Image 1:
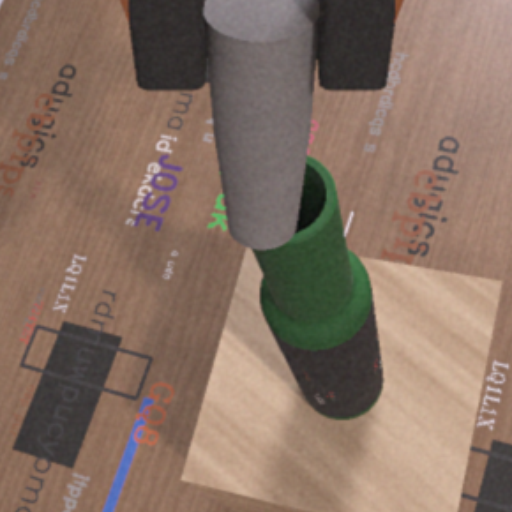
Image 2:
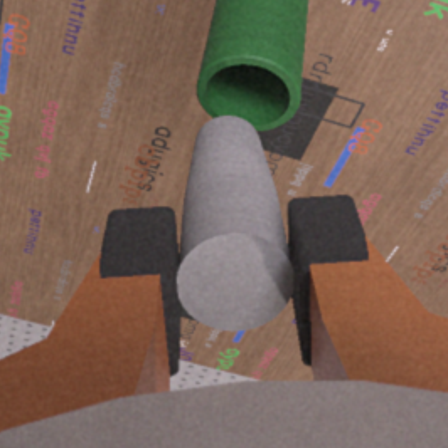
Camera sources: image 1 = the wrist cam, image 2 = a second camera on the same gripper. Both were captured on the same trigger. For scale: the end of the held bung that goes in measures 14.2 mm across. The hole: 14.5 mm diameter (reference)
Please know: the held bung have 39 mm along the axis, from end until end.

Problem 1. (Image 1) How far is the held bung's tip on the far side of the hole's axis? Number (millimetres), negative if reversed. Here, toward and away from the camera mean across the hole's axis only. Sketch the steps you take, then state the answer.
Image 1: leading end at [261, 224], hole at [284, 196]
Image 2: leading end at [227, 145], hole at [247, 96]
Let g be the gap along the axis, d the offset away from image 1's camera, and s the offset to the right in image 1
s ≈ -5.2 mm
In image 1 it looks -3.2 mm out along the axis: 0.48 g + 0.88 d + 0.03 s = -3.2
In image 2 it looks 8.9 mm out along the axis: 0.69 g - 0.65 d - 0.31 s = 8.9
Solving: g = 4.8 mm, d = -6.1 mm
Answer: -6.1

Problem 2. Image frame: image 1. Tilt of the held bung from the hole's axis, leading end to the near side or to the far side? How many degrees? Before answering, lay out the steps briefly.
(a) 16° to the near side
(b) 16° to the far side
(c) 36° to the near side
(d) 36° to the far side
Leading end at [261, 224]
30 mm back along its center line: [261, 66]
If it were straight, that would be at [222, 126]
The difference has a component of 52.0 px to the far side
At about 6.31 px/mm, that's 52.0 / 6.31 = 8.2 mm
Its tail end leans asin(8.2 / 30) = 16° that way, so its leading end points to the near side
Answer: a
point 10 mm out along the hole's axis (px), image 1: [275, 168]
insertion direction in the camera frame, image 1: [0.17, 0.31, 0.94]
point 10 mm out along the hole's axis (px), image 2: [240, 138]
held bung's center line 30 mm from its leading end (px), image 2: [233, 244]
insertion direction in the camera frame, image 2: [0.11, -0.66, 0.74]
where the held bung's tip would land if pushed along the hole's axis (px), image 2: [230, 125]
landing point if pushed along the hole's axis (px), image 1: [266, 237]

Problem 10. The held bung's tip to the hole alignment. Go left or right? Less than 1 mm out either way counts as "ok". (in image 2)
right

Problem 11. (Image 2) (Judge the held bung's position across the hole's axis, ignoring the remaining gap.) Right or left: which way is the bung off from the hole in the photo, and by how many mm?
Left, 2.0 mm
